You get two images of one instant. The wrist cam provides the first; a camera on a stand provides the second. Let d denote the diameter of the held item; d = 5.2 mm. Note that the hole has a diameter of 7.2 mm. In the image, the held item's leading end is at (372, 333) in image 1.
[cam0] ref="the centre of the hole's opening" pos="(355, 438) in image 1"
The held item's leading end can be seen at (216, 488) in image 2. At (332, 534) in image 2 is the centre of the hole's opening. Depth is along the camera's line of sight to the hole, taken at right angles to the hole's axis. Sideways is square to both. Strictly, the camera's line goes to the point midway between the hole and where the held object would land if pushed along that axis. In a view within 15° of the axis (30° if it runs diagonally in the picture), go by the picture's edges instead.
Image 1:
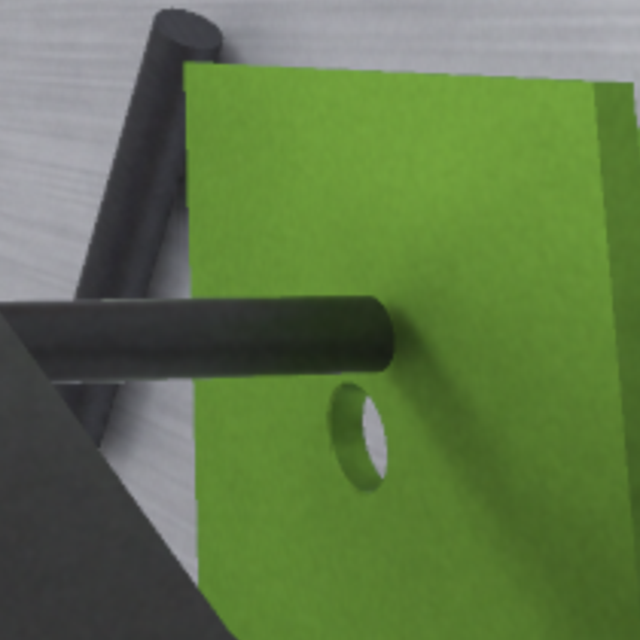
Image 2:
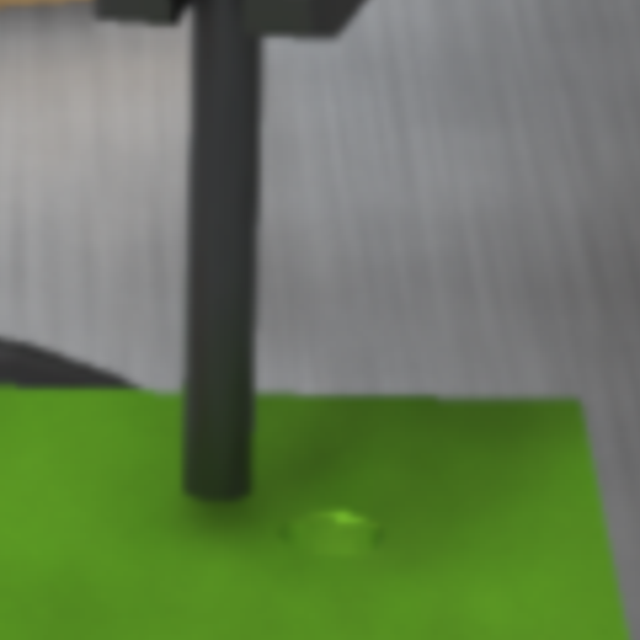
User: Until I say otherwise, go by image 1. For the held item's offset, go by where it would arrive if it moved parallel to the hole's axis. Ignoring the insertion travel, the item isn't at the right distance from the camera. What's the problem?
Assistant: It's too close to the camera.
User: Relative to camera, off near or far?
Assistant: Near
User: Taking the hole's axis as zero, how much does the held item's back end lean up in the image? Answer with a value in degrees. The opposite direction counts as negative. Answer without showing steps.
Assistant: 1
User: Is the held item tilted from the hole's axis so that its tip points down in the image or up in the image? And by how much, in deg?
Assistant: 1 degree down
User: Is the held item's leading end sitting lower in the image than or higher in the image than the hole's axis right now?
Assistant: Higher
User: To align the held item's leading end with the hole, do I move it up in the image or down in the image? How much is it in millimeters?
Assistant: 7 mm down
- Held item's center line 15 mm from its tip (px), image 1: (192, 338)
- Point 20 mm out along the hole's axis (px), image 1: (116, 454)
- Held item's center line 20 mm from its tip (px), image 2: (223, 225)
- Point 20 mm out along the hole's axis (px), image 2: (344, 270)
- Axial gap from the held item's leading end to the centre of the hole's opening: 1 mm
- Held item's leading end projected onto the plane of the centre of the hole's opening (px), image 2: (216, 506)
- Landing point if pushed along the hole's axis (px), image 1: (388, 332)
